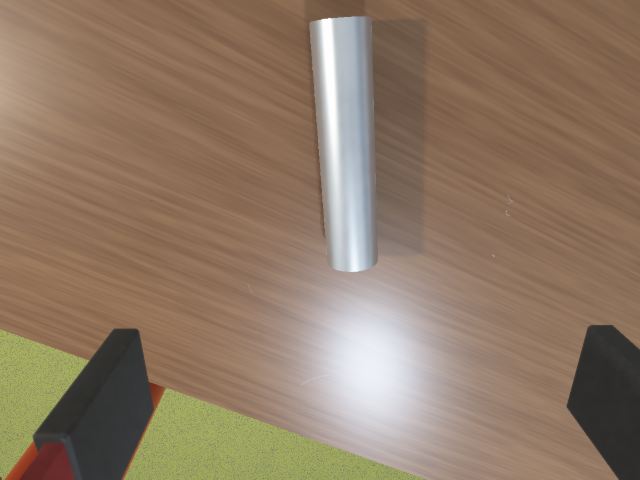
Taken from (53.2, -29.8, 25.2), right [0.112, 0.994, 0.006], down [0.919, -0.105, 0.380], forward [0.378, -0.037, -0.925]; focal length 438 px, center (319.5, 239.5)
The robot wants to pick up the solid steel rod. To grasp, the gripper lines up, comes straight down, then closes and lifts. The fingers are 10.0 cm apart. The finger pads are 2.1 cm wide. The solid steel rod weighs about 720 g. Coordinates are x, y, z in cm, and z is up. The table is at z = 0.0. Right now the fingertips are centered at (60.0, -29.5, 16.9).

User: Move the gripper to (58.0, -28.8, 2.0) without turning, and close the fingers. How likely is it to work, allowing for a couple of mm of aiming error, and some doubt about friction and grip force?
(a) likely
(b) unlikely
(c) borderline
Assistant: c
